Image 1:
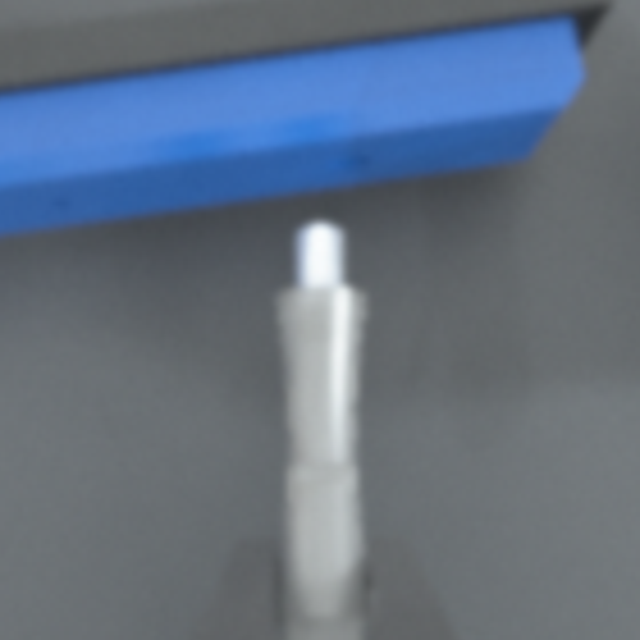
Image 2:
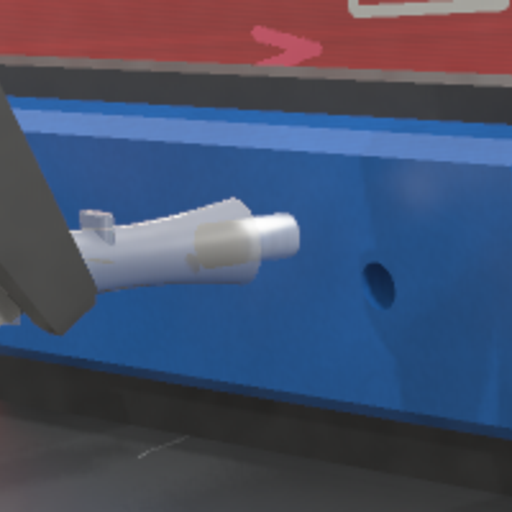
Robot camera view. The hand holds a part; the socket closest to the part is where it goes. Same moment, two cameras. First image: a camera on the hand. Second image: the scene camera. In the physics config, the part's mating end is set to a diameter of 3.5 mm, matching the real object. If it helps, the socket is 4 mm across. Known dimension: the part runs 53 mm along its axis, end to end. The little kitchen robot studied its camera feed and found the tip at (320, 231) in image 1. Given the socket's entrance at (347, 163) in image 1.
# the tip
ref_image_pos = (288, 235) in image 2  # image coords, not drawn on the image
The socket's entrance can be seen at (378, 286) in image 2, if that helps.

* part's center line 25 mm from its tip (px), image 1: (323, 602)
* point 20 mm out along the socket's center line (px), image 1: (387, 423)
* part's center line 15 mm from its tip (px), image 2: (126, 257)
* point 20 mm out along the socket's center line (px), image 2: (189, 347)
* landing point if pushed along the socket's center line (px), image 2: (343, 218)
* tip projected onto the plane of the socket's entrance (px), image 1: (309, 155)

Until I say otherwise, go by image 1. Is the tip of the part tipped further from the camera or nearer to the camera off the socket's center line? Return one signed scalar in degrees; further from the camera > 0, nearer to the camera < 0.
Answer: 6

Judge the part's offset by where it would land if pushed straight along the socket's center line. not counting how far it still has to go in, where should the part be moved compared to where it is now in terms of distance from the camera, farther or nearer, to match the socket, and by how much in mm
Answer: farther, 5.5 mm

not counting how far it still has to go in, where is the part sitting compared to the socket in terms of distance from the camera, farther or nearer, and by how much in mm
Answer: nearer, 5.5 mm
